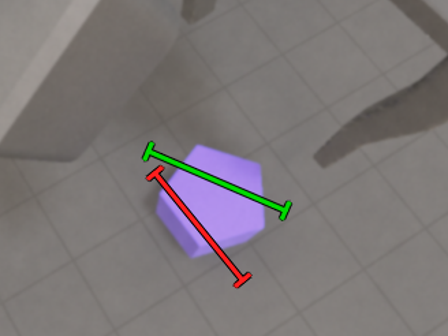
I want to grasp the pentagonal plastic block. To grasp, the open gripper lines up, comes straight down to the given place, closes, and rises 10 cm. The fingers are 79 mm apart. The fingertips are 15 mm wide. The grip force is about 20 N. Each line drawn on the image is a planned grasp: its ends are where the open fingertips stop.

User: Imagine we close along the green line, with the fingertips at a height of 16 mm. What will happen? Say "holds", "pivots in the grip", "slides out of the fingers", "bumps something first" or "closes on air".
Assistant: holds
